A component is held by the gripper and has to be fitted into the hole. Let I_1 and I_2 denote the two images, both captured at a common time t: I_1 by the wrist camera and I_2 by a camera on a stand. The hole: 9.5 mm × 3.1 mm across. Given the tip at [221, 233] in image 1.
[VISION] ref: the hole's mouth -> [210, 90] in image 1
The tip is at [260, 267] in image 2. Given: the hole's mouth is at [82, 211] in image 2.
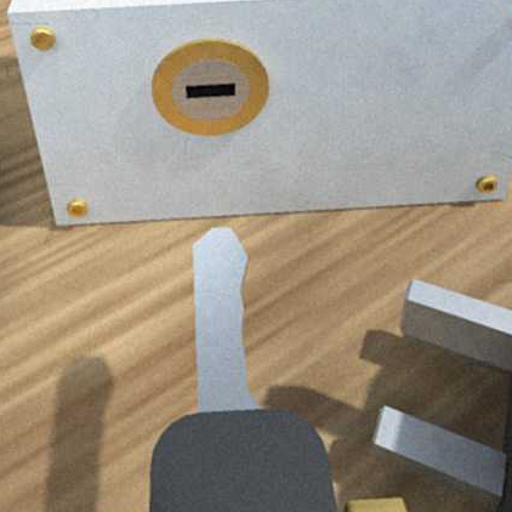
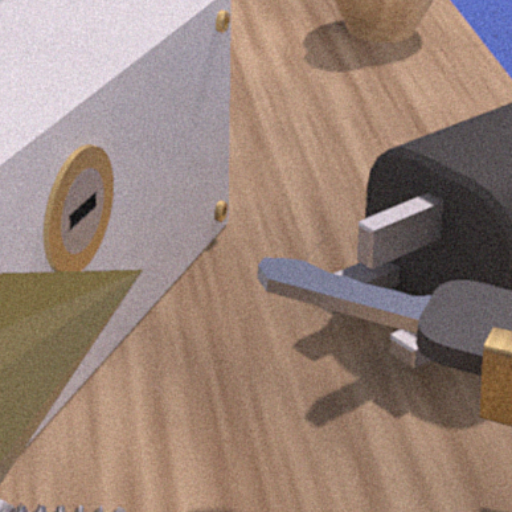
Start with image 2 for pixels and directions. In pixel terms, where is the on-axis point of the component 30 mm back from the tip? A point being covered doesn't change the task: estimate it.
[436, 315]
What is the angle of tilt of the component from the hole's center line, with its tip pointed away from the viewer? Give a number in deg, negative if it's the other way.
-1
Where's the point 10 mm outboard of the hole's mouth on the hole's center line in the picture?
[135, 222]
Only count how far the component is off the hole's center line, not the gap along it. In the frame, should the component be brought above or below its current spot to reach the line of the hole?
Above
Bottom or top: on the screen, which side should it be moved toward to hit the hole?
top
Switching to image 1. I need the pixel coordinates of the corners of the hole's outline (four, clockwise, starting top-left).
[185, 85], [235, 82], [235, 95], [186, 98]
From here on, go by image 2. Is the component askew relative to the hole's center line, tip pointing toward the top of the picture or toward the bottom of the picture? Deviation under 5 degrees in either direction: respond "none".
none
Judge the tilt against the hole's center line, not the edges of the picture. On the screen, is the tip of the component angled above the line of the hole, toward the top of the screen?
Yes
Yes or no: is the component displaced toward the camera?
No
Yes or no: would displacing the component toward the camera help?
Yes
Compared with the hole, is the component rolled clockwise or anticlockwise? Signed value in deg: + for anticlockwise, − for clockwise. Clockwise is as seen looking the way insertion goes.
-1
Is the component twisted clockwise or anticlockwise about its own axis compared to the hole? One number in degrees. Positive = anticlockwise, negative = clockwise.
-1
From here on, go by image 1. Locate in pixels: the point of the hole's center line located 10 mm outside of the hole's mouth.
[213, 123]
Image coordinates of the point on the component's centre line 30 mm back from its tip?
[236, 431]
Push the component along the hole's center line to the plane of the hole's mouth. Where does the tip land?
[211, 103]
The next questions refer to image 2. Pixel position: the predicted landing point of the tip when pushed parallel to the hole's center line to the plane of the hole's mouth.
[83, 226]
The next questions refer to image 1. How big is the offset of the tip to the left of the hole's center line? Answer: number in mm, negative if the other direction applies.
0.0
